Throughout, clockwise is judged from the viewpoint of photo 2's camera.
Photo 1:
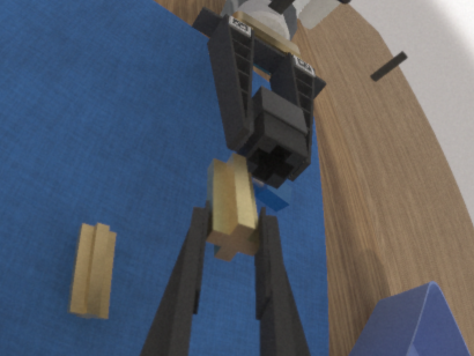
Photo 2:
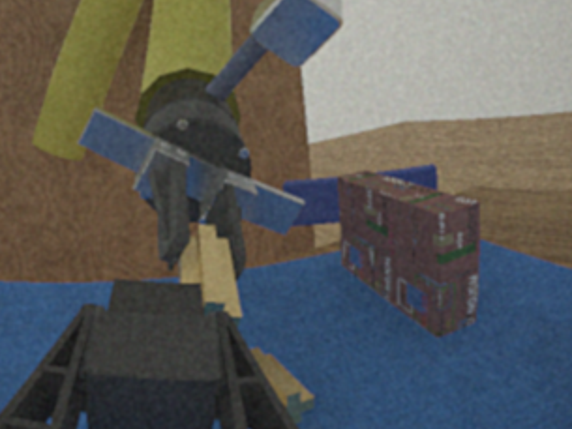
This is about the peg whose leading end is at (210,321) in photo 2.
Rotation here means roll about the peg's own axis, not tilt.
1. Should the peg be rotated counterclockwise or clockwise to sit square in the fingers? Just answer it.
Clockwise

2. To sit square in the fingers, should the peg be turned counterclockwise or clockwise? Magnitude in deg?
19° clockwise
